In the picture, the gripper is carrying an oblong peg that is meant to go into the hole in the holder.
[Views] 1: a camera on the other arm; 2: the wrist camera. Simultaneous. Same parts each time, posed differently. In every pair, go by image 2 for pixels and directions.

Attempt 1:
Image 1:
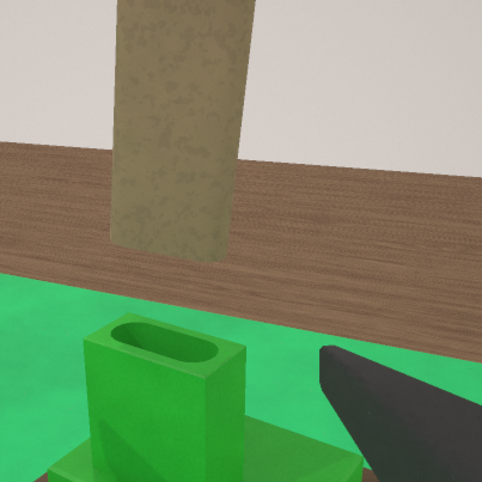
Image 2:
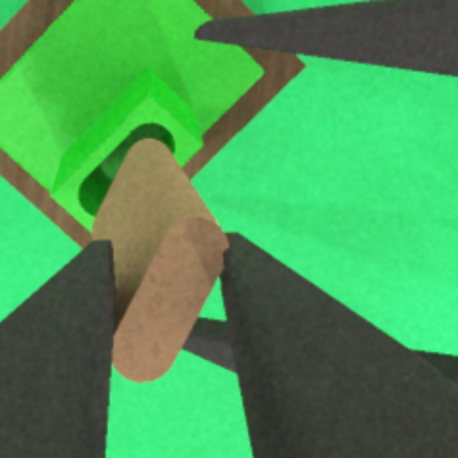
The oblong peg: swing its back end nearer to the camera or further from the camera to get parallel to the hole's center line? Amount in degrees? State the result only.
4.5° further
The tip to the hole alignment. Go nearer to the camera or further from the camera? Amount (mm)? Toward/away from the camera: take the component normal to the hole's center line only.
2 mm further
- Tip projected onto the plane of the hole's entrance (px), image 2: (132, 165)

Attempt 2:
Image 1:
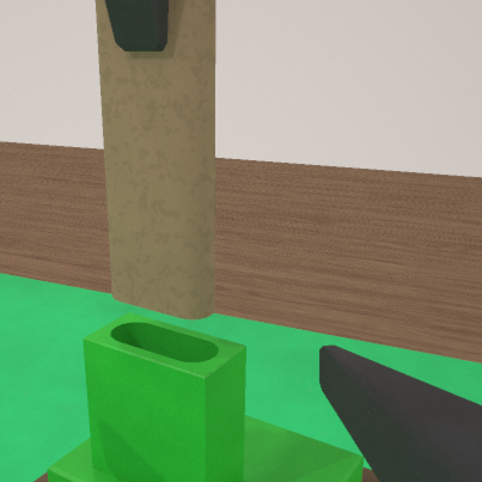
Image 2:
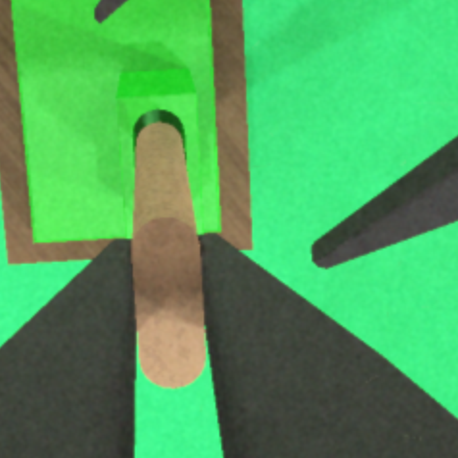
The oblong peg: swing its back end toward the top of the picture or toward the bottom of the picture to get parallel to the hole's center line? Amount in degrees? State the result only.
0.0°
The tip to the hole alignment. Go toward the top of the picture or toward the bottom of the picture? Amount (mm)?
0 mm
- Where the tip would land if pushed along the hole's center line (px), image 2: (160, 171)

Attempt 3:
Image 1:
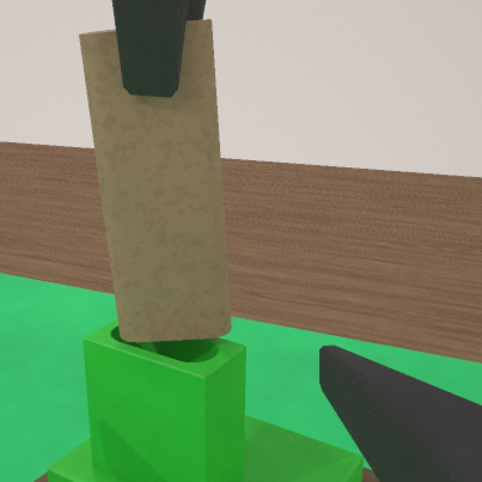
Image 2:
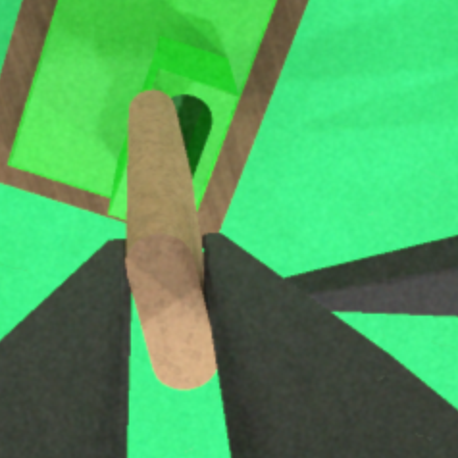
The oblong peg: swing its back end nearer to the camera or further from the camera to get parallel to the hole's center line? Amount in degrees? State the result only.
3.7° nearer
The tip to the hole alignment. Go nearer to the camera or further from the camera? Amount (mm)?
3 mm further
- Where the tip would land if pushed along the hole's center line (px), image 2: (161, 145)

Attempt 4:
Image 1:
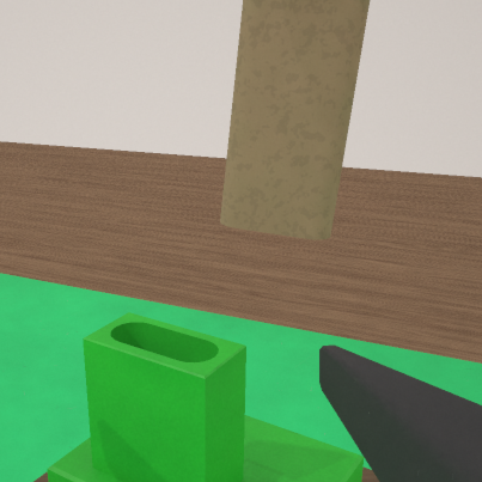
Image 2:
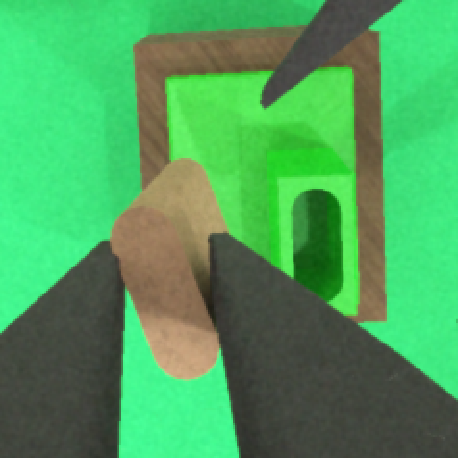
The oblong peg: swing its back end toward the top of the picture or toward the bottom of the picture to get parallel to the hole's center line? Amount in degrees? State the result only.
3.9° down
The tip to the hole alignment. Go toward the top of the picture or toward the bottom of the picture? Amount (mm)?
14 mm down
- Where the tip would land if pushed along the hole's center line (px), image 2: (199, 194)
